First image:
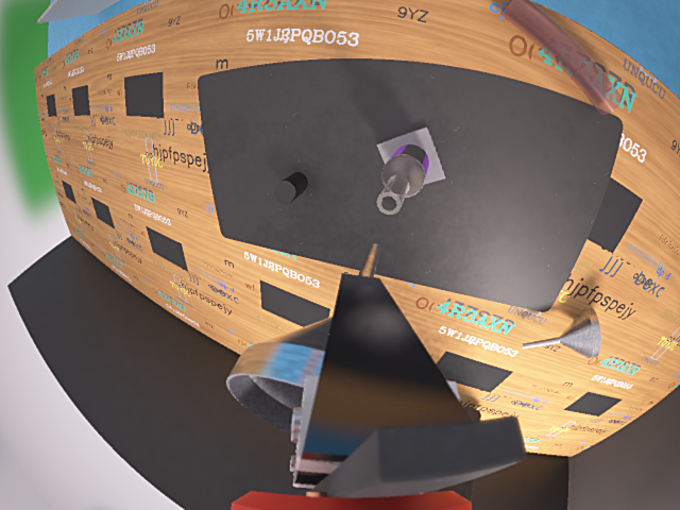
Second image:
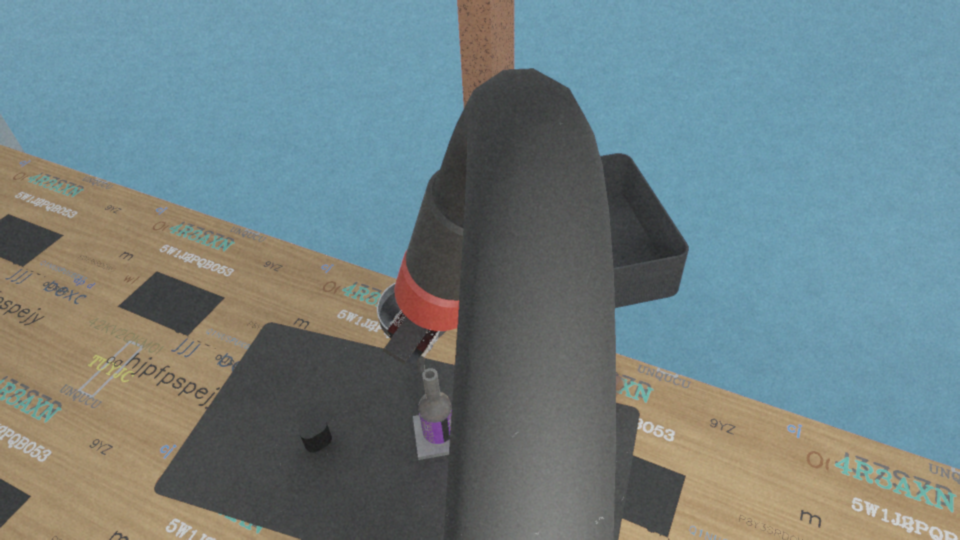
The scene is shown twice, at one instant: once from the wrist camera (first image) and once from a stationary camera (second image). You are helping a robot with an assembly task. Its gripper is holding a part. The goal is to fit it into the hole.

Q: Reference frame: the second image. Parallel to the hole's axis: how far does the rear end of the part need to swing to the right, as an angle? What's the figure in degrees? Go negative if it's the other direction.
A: -2
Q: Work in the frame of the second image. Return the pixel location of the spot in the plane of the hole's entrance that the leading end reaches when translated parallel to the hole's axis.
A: (424, 387)
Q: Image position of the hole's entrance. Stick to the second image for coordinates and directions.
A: (429, 374)
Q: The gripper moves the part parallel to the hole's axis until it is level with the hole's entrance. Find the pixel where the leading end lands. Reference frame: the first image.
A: (386, 225)
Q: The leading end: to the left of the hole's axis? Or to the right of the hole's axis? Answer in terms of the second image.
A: left
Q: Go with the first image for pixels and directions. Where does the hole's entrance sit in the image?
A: (388, 203)
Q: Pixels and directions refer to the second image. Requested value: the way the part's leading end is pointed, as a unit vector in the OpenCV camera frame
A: [-0.01, 0.64, 0.77]
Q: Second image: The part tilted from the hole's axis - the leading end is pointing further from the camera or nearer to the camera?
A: further
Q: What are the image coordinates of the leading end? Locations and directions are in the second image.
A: (421, 369)
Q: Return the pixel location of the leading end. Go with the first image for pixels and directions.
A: (375, 248)
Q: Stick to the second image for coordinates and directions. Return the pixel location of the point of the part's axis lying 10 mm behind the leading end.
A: (420, 363)
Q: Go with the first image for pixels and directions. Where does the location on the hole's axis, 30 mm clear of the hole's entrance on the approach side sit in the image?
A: (375, 227)
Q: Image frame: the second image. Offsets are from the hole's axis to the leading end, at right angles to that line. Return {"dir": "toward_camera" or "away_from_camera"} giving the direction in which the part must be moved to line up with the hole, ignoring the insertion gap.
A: {"dir": "away_from_camera"}
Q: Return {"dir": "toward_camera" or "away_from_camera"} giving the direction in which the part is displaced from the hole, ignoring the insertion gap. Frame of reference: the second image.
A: {"dir": "toward_camera"}
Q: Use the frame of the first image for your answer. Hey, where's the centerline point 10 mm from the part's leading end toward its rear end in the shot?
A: (371, 260)
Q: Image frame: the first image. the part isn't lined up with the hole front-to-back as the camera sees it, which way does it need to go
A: forward, toward the camera
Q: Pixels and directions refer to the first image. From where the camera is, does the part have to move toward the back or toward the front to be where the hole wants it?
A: front
